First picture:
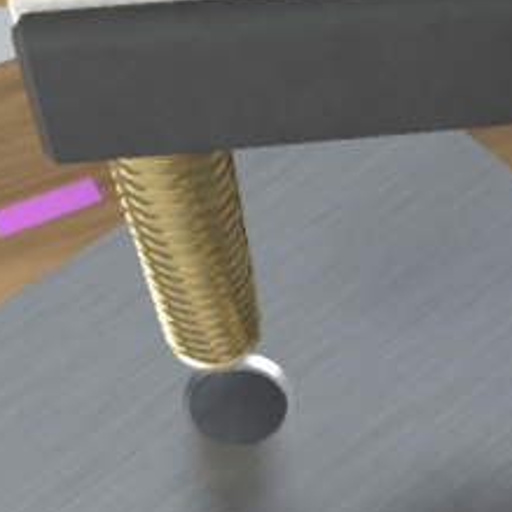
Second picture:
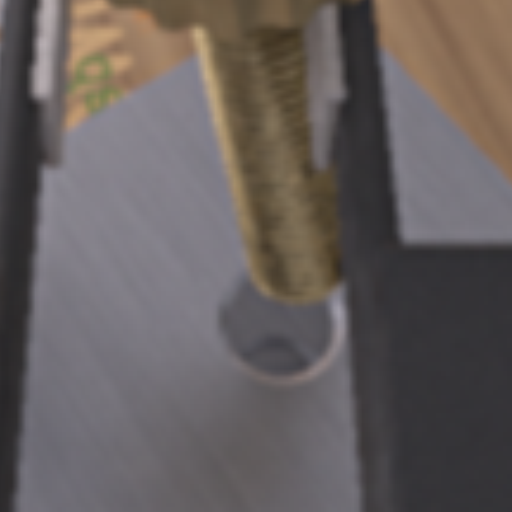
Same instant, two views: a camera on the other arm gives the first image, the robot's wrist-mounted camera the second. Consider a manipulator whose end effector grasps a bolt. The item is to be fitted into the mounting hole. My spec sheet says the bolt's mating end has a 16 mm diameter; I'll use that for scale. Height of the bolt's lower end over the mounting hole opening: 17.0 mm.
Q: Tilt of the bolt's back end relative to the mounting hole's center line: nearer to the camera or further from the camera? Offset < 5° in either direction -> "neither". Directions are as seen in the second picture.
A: neither

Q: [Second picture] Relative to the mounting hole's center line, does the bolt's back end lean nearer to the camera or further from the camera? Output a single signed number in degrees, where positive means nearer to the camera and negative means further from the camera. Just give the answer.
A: -2

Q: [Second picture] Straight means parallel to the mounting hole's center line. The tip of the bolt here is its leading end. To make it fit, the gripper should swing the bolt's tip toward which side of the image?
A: Left

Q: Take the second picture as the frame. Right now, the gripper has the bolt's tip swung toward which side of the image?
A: Right

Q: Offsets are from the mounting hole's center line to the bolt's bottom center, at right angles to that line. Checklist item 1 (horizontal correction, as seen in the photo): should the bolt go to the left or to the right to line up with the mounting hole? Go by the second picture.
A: Left

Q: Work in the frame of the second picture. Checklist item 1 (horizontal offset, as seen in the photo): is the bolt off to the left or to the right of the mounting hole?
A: Right

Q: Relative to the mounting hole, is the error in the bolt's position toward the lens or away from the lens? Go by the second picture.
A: Away from the lens

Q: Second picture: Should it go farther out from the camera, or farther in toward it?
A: Farther in toward the camera, 2.7 mm.
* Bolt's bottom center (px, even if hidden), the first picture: [214, 329]
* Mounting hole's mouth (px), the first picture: [238, 400]
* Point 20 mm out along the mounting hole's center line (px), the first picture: [228, 328]
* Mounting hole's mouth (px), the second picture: [280, 319]
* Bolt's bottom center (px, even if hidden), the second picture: [299, 257]
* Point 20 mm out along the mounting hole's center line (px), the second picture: [283, 264]
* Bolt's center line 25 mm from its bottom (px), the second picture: [284, 169]
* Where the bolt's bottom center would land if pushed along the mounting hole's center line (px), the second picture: [295, 304]
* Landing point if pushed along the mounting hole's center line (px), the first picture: [223, 389]
